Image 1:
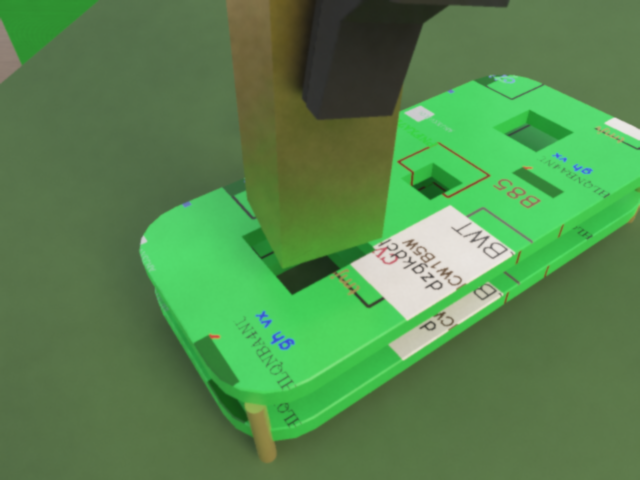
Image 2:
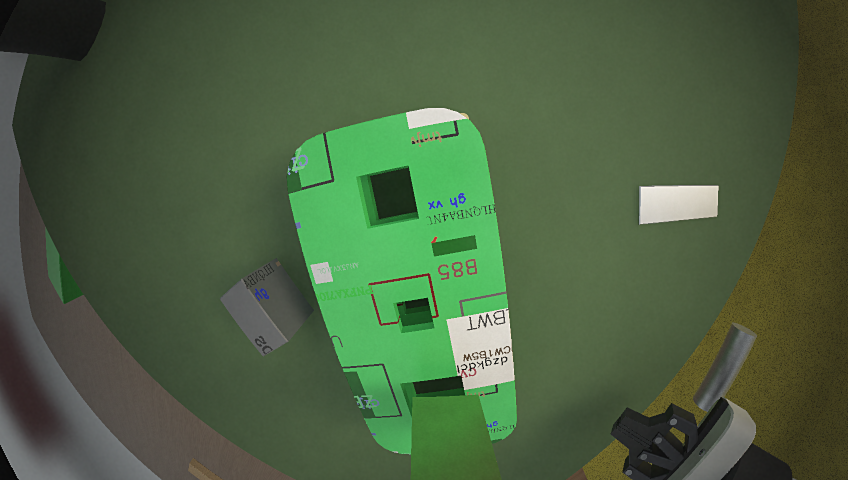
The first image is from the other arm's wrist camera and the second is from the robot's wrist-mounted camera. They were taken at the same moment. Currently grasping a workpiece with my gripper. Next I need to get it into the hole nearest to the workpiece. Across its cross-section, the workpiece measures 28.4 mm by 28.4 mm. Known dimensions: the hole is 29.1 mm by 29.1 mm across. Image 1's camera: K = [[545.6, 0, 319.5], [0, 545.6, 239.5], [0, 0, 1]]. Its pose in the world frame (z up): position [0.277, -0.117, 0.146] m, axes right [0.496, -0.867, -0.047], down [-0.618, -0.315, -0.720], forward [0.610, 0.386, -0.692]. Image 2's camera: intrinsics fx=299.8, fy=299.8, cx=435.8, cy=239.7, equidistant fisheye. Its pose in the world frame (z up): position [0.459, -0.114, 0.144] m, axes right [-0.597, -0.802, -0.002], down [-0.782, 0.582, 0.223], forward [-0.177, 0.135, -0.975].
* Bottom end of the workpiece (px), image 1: (312, 218)
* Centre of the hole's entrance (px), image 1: (307, 243)
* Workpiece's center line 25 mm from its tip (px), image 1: (313, 143)
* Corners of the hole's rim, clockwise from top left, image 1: (241, 236), (320, 199), (376, 249), (291, 295)
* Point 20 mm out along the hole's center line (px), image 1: (302, 190)
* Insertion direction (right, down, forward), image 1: [0.05, 0.72, 0.69]
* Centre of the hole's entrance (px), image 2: (436, 401)
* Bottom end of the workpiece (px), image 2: (445, 419)
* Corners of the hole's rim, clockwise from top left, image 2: (399, 383), (461, 375), (469, 416), (413, 423)
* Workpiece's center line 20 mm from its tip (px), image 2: (448, 451)
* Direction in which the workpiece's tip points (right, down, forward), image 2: [-0.05, -0.18, 0.98]
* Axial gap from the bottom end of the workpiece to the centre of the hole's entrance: 12.9 mm
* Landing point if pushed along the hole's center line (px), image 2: (444, 400)
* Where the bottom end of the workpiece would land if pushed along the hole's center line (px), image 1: (314, 251)

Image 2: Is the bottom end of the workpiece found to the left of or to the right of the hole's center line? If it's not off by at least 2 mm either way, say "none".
Right

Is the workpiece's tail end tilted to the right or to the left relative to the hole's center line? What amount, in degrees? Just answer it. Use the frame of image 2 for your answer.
Right, 3.0°

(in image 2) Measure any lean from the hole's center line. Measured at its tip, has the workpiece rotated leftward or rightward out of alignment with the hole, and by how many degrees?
Leftward, 3.0°

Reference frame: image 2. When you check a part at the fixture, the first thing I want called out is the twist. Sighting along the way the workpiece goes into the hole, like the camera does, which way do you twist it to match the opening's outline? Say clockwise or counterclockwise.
counterclockwise

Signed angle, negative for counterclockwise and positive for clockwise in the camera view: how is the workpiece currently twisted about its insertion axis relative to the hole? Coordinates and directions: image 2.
10.6°

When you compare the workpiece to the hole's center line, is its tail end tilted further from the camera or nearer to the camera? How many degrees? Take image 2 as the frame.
Nearer, 2.6°

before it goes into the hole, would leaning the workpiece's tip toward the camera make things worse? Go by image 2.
no

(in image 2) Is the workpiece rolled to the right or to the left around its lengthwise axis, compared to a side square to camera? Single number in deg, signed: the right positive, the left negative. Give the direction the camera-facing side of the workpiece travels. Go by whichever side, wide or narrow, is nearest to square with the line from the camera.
+5.1
